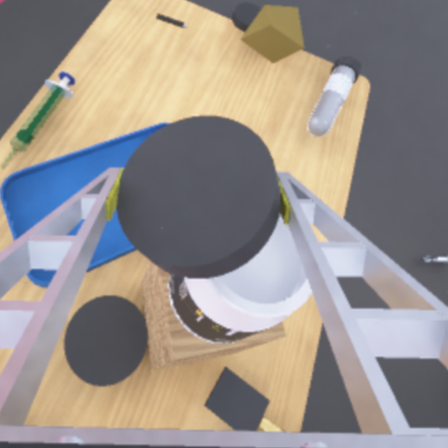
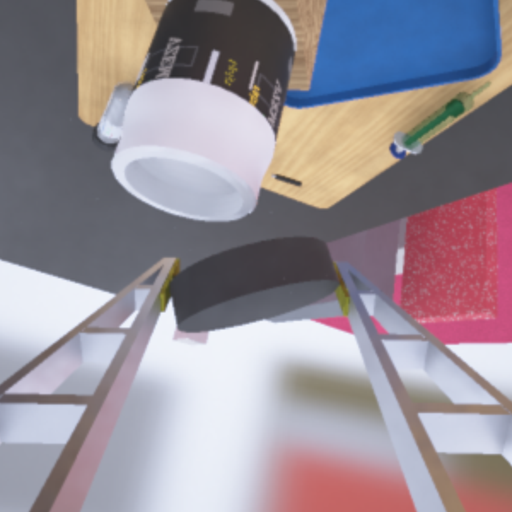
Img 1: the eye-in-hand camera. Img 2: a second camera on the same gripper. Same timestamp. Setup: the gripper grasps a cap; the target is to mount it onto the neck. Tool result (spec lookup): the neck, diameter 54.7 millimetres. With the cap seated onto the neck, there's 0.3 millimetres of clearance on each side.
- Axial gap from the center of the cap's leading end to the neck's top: 21.7 mm
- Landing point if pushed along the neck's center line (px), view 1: [193, 220]
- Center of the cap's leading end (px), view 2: [249, 268]
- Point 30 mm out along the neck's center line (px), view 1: [286, 224]
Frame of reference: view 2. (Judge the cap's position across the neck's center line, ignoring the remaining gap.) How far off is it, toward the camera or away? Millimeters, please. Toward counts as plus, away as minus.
-4.9 mm
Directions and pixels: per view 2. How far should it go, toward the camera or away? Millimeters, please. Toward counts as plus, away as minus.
+4.9 mm
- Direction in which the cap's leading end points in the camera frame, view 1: [0.26, 0.54, 0.80]
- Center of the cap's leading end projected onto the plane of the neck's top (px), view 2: [261, 216]
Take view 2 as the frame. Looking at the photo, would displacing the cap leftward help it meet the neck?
Yes
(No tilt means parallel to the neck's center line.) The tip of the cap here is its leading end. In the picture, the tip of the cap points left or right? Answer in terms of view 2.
left
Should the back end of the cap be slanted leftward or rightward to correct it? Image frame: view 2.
It should be slanted leftward.
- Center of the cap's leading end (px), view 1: [203, 200]
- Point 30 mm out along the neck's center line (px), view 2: [161, 266]
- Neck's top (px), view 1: [260, 248]
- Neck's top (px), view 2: [183, 190]
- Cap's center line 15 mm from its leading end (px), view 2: [259, 308]
